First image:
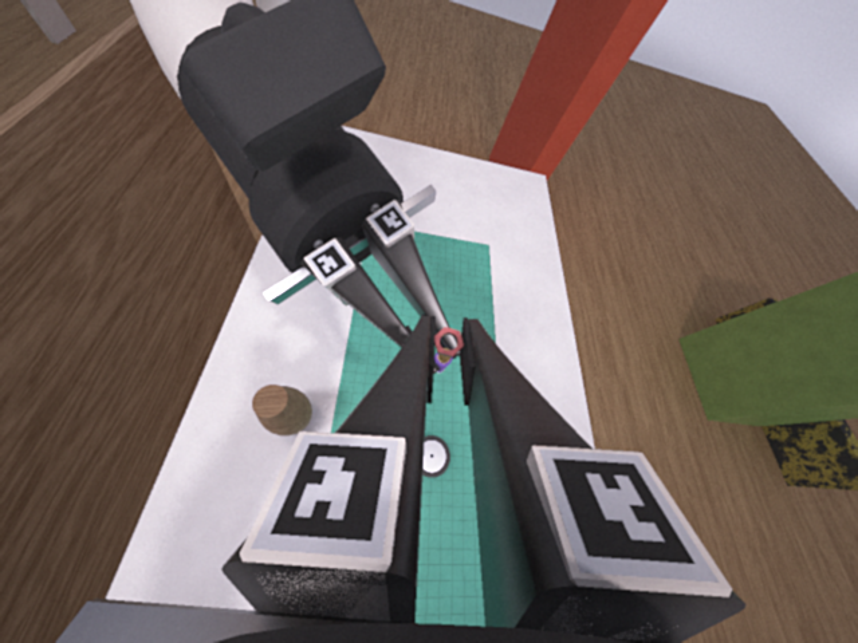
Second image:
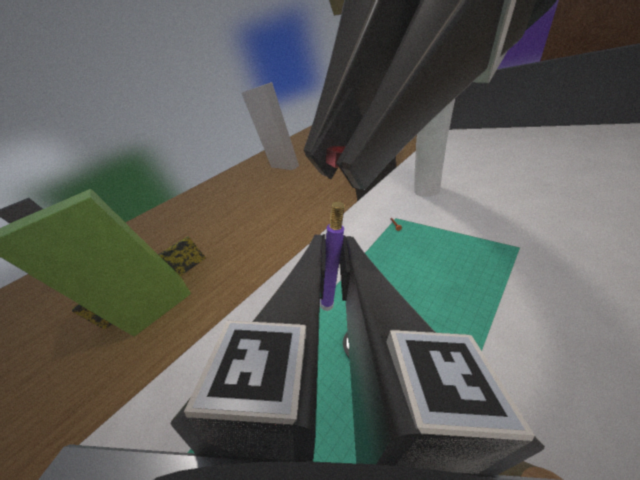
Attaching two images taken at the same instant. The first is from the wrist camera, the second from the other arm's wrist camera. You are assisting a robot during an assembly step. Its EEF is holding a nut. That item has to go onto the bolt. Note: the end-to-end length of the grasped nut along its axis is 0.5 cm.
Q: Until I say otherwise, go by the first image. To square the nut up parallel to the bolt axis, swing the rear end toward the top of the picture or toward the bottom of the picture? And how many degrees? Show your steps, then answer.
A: Leading end at (447, 343)
10 mm back along its center line: (449, 339)
If it were straight, that would be at (449, 339)
The difference has a component of 0.0 px toward the top of the picture
At about 2.86 px/mm, that's 0.0 / 2.86 = 0.0 mm
Its rear end leans asin(0.0 / 10) = 0° that way
=> 0 degrees

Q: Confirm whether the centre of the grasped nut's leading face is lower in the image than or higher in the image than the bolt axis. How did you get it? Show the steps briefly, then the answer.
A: Leading end at (447, 343), bolt at (445, 354)
Gap along the axis ≈ 18.3 mm
Pushed straight on, it lands at (445, 349)
Its miss has a component of 5.1 px toward the top of the picture
Scale that way ≈ 2.26 px/mm
Offset = 5.1 / 2.26 = 2.3 mm
=> higher
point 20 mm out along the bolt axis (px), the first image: (448, 348)
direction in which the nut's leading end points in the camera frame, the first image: [0.01, 0.23, 0.97]
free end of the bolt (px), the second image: (338, 204)
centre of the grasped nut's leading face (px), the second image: (340, 163)
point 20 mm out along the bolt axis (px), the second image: (343, 157)
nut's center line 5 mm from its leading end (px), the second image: (341, 149)
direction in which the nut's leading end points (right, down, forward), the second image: [-0.04, 0.79, 0.61]
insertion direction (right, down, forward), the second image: [-0.04, 0.79, 0.61]
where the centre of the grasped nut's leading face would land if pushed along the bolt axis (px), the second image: (335, 206)
